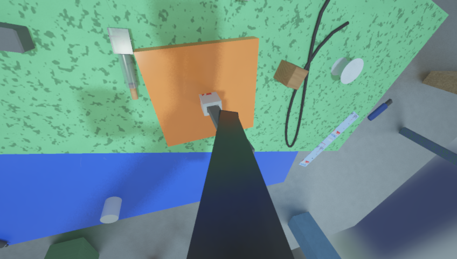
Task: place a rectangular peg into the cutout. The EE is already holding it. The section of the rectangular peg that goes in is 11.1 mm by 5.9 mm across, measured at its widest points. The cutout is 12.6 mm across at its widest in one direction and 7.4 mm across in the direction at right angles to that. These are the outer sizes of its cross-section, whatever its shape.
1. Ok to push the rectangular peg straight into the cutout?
Not yet. Tilt the rectangular peg's tail end 6 deg farther from the camera, pivoting on its tip. Turn it 6 deg counterclockwise, as seen from its tail end. Shift the rectangular peg 3 mm farther from the camera. Then slide it straight in.
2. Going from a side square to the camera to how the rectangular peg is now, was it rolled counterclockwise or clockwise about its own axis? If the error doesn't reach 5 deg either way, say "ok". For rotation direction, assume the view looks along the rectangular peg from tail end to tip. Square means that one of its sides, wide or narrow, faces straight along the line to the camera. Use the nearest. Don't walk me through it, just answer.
clockwise
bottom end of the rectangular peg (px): (213, 109)
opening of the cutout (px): (212, 108)
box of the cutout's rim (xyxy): [206, 104, 219, 112]
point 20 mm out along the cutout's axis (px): (217, 119)
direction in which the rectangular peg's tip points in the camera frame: [-0.29, -0.50, 0.82]
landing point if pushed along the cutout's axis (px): (212, 106)
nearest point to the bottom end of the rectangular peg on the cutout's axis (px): (214, 111)
